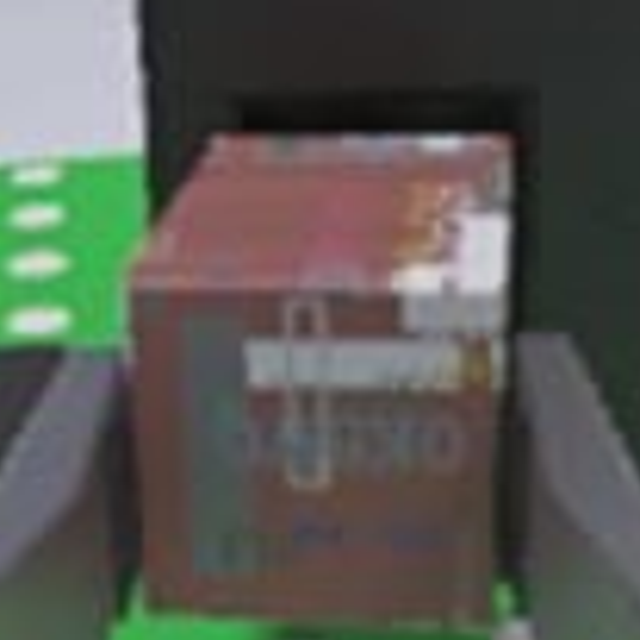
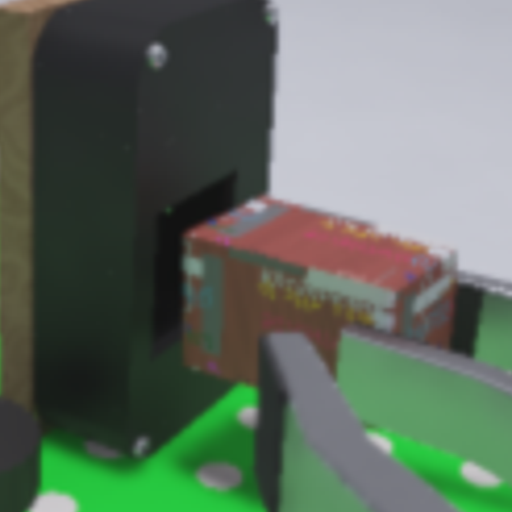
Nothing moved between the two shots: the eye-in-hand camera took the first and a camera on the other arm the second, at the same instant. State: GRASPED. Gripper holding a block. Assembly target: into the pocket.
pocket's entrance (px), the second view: (195, 263)
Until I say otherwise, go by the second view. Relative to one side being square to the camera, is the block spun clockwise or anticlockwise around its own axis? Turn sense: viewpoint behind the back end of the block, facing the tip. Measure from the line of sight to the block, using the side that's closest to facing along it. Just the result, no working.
anticlockwise
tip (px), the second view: (222, 278)
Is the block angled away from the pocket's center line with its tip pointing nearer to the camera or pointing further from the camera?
further
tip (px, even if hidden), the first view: (366, 275)
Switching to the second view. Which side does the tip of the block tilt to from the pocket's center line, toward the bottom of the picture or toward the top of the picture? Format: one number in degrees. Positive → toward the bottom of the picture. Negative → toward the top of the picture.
0
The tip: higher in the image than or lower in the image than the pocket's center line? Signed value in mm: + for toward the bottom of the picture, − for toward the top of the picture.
1.4
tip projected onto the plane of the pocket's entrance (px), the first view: (365, 248)
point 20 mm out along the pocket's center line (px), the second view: (274, 286)
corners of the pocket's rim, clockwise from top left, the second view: (161, 220), (232, 179), (224, 300), (155, 349)
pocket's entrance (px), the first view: (382, 242)
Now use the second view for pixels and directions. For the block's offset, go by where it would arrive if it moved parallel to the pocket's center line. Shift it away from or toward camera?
Away
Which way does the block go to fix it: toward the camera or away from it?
Away from the camera, 1.4 mm.
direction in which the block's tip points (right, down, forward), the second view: [-0.69, -0.26, 0.67]
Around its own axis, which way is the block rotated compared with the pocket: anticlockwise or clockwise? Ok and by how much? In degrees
clockwise, 1°
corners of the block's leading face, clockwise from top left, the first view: (227, 142), (501, 142), (499, 404), (237, 399)
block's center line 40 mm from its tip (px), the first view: (324, 420)
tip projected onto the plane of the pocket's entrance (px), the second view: (190, 268)
